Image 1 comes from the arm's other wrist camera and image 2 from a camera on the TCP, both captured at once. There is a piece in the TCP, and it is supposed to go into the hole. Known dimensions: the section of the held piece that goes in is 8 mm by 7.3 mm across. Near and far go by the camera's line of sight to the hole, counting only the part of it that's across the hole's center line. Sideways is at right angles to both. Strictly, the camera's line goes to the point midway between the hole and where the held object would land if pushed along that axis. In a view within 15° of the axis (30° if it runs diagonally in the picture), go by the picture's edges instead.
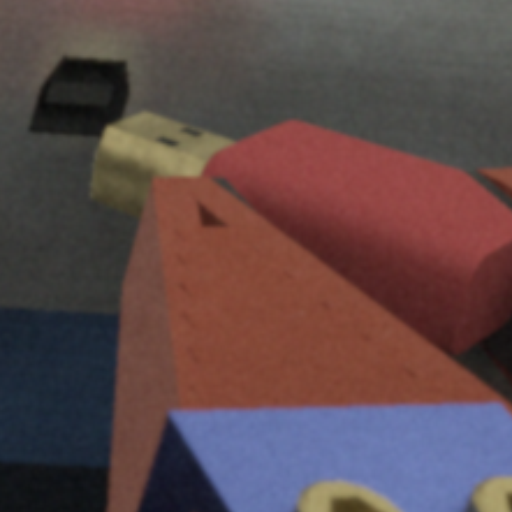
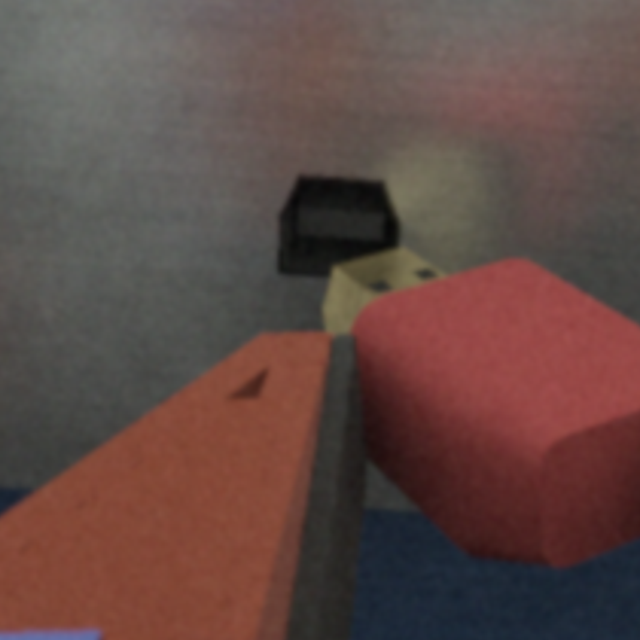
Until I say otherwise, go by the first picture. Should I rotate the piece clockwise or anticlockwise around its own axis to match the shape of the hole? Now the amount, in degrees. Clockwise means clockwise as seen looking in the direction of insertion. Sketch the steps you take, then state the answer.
Across its tip, its midline runs from [115, 186] to [124, 117]
Matched to the hole, that would run from [112, 187] to [127, 116]
So it's rolled about 7° anticlockwise
=> 7° clockwise

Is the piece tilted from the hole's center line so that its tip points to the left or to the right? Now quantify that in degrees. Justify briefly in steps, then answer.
Tip at [119, 152]
30 mm back along its center line: [469, 282]
If it were straight, that would be at [300, 342]
The difference has a component of 170.8 px to the right
At about 14.45 px/mm, that's 170.8 / 14.45 = 11.8 mm
Its rear end leans asin(11.8 / 30) = 23° that way, so its tip points to the left
=> 23° left

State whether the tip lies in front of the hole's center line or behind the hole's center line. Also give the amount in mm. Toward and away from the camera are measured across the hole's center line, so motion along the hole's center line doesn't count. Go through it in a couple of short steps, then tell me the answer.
The first picture: tip at [119, 152], hole at [83, 97]
The second picture: tip at [372, 301], hole at [339, 228]
Let g be the gap along the axis, d the offset away from the first picture's camera, and s the offset to the right in the first picture
s ≈ -1.1 mm
In the first picture it looks 6.2 mm out along the axis: 0.57 g + 0.82 d + 0.01 s = 6.2
In the second picture it looks 3.4 mm across the axis (right is positive): 0.86 d + 0.51 s = 3.4
Solving: g = 4.3 mm, d = 4.6 mm
=> 4.6 mm behind

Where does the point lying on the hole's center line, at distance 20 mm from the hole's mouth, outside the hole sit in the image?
[183, 199]

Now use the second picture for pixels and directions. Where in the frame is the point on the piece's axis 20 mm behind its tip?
[510, 405]

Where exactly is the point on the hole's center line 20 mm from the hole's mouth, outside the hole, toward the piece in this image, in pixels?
[313, 362]

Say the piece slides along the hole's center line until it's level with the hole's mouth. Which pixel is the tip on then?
[376, 275]

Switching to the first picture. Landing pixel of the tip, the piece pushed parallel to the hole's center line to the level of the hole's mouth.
[100, 132]

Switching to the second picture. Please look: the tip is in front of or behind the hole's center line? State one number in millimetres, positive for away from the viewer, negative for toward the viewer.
3.4

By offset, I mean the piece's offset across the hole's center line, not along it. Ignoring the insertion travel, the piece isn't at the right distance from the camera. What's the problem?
It's too far from the camera.
